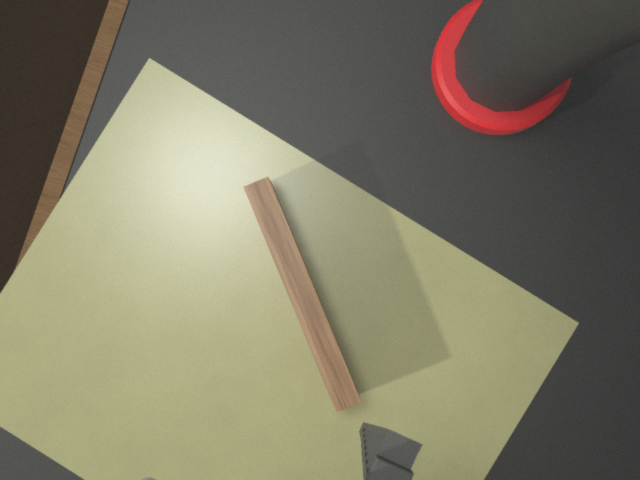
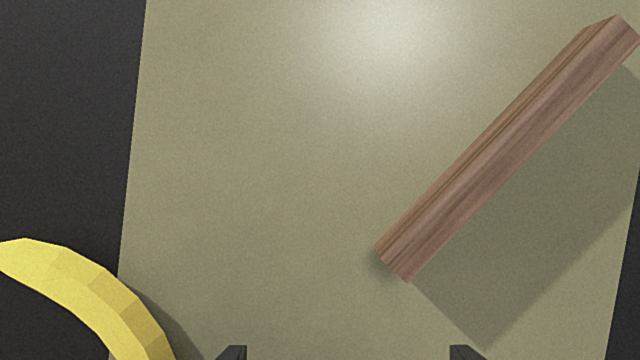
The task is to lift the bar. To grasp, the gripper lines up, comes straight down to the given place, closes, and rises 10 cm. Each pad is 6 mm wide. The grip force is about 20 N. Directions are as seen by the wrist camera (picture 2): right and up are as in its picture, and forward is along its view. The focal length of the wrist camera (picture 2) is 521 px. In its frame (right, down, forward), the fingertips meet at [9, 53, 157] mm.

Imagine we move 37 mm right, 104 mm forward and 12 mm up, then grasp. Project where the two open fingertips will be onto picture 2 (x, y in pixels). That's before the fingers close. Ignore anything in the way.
[349, 260] and [470, 260]

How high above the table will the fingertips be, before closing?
11 mm

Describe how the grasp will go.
A finger catches its edge, and pushes it aside.

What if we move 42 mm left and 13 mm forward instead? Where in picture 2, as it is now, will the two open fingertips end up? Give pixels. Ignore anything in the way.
[123, 340] and [310, 340]

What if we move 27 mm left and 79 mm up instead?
[156, 91] and [358, 91]

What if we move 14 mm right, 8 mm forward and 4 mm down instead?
[293, 357] and [486, 357]
